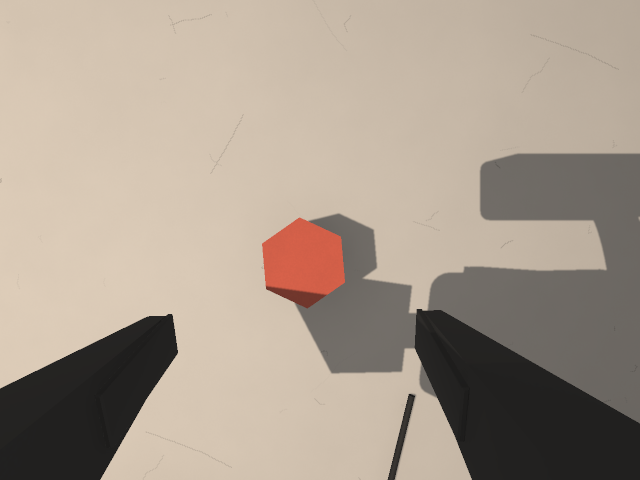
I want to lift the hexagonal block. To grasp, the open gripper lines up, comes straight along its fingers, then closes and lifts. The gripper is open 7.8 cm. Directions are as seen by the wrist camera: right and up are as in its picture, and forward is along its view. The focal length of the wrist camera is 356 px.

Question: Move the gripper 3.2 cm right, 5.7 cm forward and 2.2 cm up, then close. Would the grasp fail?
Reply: Yes.

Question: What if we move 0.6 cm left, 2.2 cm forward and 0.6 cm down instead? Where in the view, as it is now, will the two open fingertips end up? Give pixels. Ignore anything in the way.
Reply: [182, 335] and [383, 330]

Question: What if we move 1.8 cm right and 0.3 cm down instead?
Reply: [231, 342] and [470, 337]

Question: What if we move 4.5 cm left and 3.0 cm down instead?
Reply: [37, 425] and [275, 421]

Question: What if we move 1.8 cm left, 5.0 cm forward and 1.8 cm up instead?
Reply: [180, 266] and [347, 262]

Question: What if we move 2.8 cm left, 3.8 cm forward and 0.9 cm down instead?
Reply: [146, 332] and [327, 328]

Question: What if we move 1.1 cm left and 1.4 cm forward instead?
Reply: [160, 323] and [373, 318]

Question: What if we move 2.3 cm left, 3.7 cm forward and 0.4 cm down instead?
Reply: [157, 321] and [338, 317]
